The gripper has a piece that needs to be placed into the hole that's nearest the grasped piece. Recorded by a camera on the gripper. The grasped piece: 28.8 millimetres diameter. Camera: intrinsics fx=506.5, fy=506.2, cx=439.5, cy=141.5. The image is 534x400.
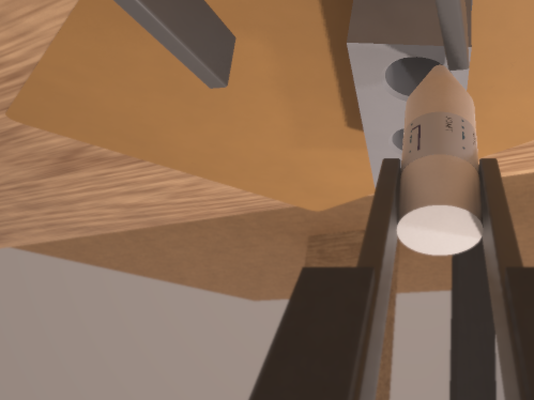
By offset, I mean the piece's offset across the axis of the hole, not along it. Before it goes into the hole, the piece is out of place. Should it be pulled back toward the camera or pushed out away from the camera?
Pushed out
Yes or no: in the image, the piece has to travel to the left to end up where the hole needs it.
Yes
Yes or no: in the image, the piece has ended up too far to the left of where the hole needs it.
No
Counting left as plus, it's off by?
-10 mm
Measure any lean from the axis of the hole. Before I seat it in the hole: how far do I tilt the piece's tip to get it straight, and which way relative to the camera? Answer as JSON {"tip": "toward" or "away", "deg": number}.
{"tip": "toward", "deg": 14}
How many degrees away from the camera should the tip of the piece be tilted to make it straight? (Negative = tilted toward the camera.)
-14°
